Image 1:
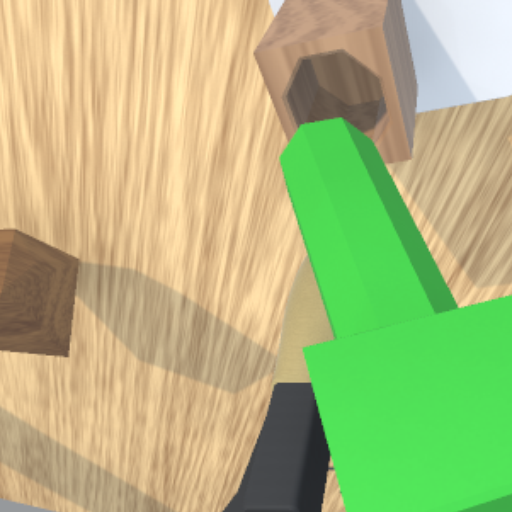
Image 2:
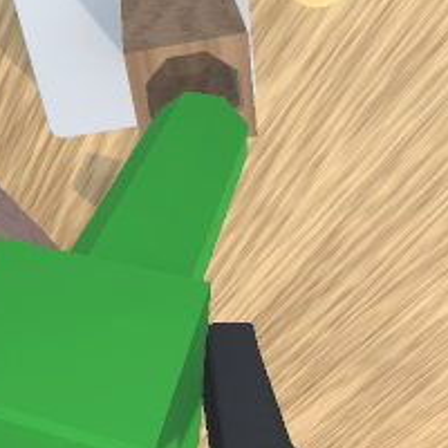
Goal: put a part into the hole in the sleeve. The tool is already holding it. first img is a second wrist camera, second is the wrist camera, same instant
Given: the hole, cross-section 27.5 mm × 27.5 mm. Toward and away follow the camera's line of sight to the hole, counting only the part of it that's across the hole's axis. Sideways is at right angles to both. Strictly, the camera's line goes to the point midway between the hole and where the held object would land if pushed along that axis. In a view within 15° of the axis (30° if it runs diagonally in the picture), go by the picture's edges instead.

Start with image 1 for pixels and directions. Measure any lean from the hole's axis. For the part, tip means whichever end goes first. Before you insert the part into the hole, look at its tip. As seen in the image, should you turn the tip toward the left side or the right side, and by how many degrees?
The right side, 20 degrees
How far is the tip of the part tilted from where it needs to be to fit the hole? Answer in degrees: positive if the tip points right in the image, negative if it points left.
-20°
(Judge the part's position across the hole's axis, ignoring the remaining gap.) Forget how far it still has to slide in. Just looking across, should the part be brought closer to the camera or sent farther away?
closer
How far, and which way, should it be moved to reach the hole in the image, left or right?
1.9 mm left
